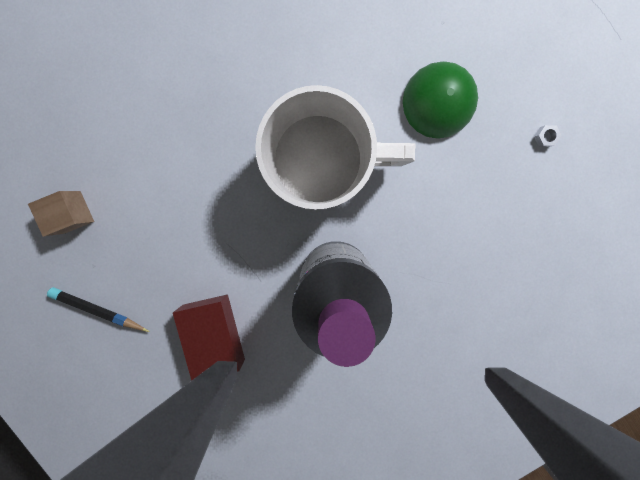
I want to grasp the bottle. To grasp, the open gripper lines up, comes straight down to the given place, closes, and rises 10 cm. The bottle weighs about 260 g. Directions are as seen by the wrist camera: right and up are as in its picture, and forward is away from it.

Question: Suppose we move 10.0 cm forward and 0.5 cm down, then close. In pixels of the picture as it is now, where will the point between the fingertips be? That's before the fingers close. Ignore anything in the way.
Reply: (342, 321)

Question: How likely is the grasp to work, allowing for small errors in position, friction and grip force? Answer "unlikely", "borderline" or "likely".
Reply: likely
